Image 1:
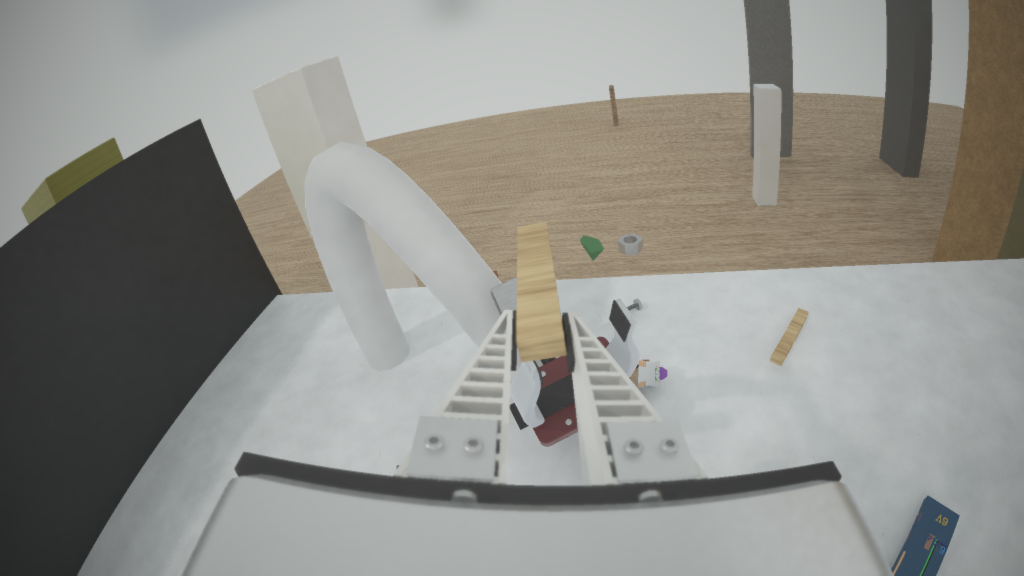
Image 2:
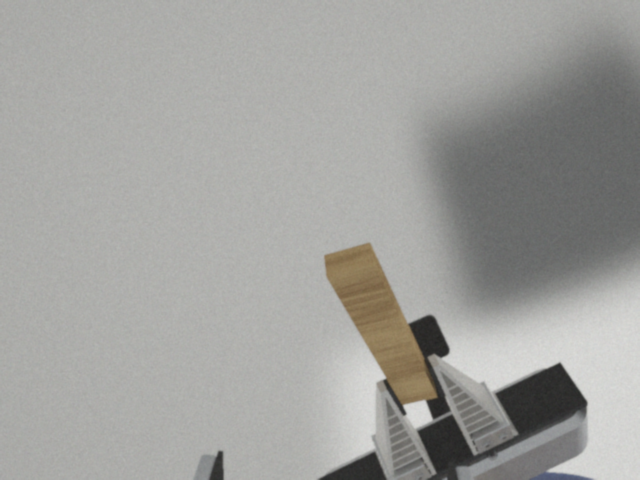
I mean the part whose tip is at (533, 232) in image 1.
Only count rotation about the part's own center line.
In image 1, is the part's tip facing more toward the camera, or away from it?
Away
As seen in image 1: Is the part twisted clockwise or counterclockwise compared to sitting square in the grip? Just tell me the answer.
Counterclockwise
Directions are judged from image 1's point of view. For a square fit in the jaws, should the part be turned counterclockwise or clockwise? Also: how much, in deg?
Clockwise, 14 degrees
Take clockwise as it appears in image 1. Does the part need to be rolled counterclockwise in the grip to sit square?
No
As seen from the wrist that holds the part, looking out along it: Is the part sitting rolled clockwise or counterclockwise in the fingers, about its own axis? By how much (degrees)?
Counterclockwise, 14 degrees
